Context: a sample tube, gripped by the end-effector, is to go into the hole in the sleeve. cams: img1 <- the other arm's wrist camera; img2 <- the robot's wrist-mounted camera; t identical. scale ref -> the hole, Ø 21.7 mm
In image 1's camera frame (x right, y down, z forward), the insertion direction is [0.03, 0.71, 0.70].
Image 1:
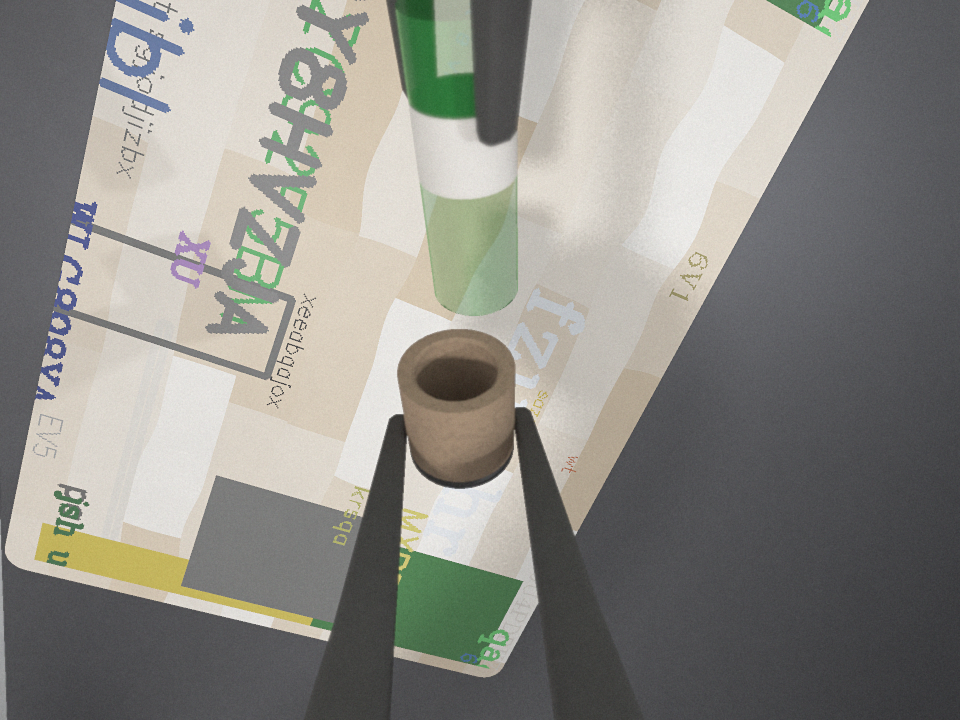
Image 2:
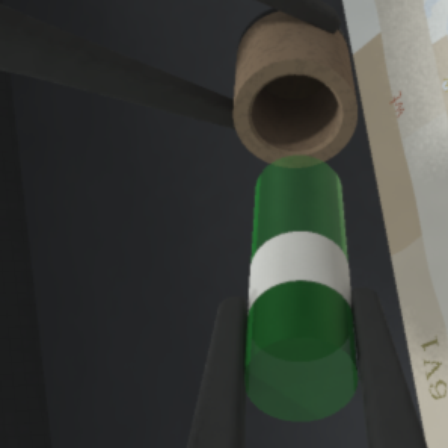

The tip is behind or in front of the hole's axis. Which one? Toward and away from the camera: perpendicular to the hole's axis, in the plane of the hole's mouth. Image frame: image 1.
Behind

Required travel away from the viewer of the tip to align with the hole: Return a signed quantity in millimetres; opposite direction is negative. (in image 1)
-3.5

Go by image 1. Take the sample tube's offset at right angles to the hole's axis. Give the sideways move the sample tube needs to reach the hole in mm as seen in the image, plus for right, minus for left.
-6.1 mm

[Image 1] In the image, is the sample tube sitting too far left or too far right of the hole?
Right

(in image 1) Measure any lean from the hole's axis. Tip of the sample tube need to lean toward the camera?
Yes

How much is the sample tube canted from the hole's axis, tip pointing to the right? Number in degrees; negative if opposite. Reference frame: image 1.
+2

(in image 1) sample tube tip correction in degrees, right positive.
-2

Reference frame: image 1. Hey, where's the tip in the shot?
(476, 290)

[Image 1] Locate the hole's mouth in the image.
(456, 368)

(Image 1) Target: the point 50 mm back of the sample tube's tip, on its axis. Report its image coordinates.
(460, 73)

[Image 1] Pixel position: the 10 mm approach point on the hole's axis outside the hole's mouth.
(454, 339)

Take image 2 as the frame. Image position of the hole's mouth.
(295, 115)

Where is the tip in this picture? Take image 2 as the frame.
(298, 190)

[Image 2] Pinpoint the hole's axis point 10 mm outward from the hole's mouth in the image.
(296, 136)

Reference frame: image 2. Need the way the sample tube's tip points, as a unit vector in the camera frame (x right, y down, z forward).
[-0.04, -0.53, 0.85]

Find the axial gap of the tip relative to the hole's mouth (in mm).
21.9 mm

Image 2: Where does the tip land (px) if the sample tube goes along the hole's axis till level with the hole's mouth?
(296, 140)

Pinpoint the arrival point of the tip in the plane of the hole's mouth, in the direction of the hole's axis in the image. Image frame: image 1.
(479, 357)

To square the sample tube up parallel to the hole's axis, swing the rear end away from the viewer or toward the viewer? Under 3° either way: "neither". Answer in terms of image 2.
neither

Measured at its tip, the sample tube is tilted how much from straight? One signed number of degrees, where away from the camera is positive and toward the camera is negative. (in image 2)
+2°
